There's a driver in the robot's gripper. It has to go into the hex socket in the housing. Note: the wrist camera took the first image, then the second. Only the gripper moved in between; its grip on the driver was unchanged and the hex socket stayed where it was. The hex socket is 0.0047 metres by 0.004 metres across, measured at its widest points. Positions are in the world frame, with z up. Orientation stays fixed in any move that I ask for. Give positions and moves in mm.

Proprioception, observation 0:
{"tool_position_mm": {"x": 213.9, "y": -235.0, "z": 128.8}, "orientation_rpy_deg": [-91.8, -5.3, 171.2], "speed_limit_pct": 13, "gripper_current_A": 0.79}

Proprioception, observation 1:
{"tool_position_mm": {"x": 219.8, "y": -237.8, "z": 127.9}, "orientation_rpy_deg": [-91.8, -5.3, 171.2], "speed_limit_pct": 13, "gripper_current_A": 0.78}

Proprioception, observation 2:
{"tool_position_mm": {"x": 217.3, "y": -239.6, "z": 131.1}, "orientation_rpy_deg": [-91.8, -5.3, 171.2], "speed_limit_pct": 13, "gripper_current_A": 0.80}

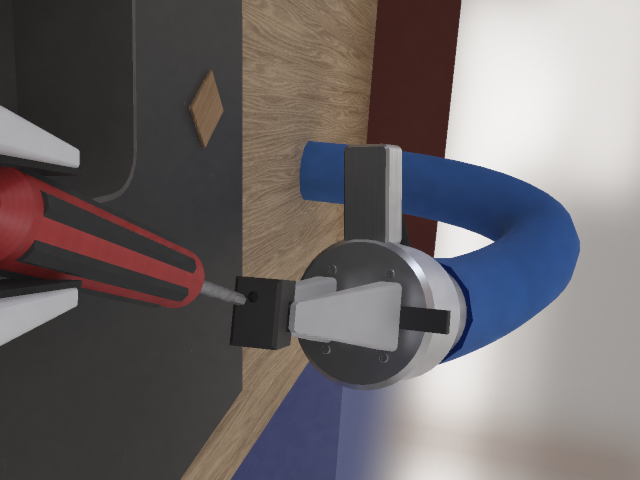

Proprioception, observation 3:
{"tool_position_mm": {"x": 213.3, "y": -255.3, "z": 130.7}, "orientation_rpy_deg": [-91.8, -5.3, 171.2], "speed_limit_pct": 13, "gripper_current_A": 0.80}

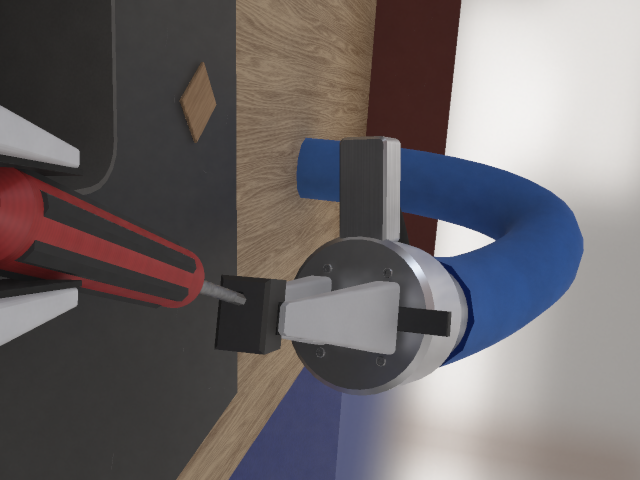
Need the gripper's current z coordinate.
130.7 mm
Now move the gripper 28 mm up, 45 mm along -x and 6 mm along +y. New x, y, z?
{"x": 168.3, "y": -249.3, "z": 158.7}
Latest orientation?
[-91.8, -5.3, 171.2]
